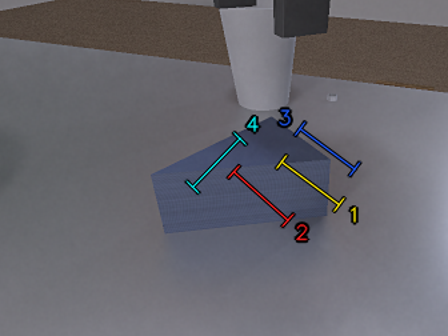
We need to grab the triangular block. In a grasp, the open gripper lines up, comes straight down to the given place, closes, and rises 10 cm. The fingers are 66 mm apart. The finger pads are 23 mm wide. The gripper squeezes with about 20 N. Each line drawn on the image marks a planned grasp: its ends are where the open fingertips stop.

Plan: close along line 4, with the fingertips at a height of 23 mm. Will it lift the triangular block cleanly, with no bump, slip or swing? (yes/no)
no
